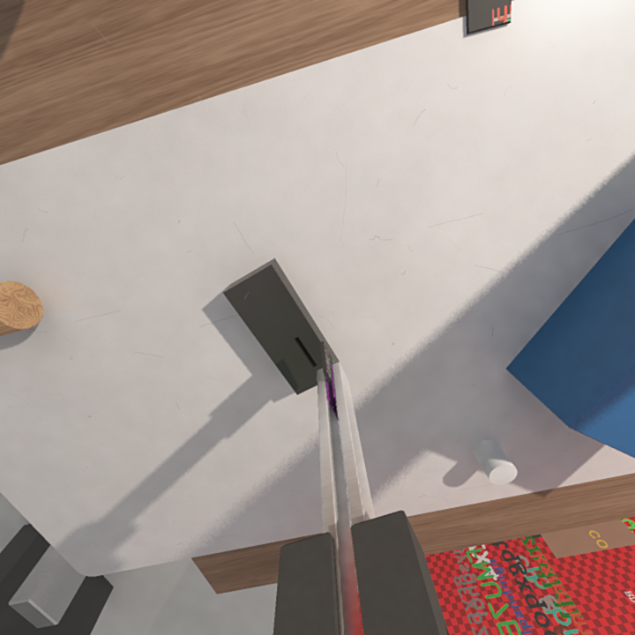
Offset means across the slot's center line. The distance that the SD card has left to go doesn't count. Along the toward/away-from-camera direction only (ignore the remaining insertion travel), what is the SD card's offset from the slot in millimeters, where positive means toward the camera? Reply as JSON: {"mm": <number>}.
{"mm": 8.5}
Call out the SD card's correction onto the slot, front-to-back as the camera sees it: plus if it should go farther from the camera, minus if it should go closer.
+8.5 mm
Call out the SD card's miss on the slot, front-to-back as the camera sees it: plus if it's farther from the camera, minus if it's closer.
-8.5 mm
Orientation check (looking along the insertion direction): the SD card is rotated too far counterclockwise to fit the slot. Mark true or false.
False
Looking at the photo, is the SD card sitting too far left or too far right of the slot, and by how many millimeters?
Too far right, 15.0 mm
